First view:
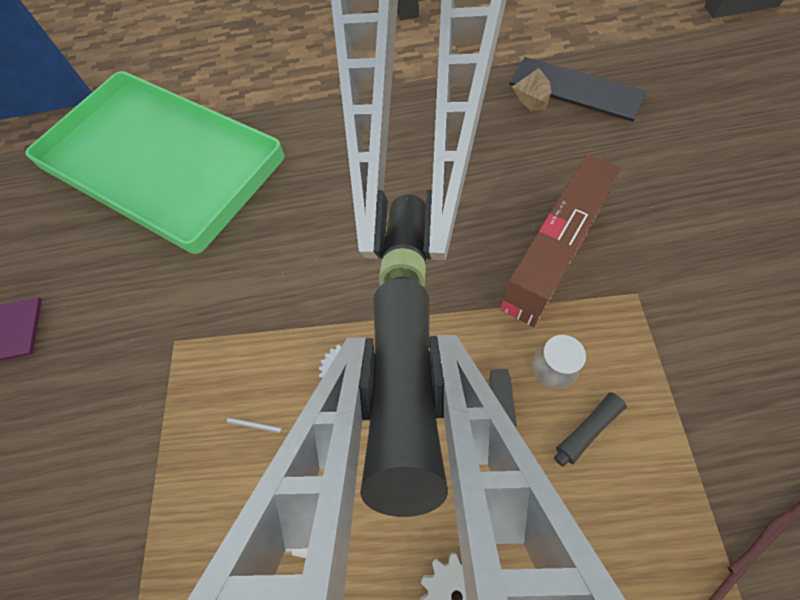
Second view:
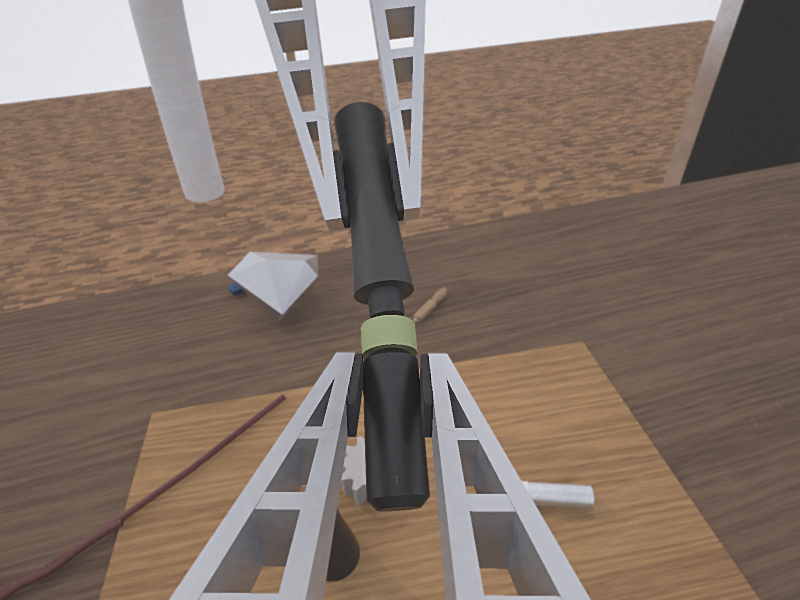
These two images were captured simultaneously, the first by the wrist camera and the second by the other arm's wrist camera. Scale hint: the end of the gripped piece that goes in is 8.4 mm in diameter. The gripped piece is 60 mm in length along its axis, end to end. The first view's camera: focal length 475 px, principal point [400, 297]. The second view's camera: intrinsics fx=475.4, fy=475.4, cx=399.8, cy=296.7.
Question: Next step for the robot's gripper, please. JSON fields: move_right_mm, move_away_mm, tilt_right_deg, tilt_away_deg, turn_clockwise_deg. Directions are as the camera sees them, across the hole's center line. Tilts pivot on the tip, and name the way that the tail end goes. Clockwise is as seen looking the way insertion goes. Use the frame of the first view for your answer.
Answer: {"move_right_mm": 0.0, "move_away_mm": 0.0, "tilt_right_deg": -4, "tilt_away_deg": 6, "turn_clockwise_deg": 0}
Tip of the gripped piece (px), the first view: [401, 288]
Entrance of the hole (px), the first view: [401, 282]
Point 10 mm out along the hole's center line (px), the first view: [399, 306]
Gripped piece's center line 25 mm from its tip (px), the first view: [402, 351]
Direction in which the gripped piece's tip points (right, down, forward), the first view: [-0.01, -0.58, 0.81]
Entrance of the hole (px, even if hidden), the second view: [388, 326]
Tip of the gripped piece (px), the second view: [387, 316]
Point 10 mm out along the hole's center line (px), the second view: [385, 289]
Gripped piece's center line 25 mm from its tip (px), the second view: [374, 227]
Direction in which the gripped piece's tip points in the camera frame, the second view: [0.14, 0.91, -0.39]
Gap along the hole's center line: 3 mm
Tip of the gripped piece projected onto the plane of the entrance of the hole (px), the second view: [388, 326]
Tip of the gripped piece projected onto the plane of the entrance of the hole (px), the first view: [401, 282]
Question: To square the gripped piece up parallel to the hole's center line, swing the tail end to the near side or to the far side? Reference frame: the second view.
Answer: Far side
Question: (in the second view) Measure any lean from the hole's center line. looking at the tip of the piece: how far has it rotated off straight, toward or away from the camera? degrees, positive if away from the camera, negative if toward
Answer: +5°
